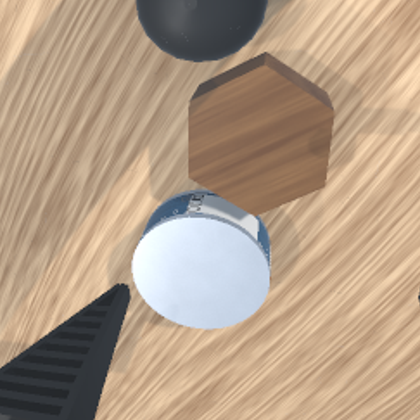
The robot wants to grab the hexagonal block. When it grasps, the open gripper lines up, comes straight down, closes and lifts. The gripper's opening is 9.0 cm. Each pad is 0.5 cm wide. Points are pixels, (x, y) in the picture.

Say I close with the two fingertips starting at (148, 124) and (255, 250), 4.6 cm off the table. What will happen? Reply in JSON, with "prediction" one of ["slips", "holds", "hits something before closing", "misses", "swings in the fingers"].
{"prediction": "misses"}
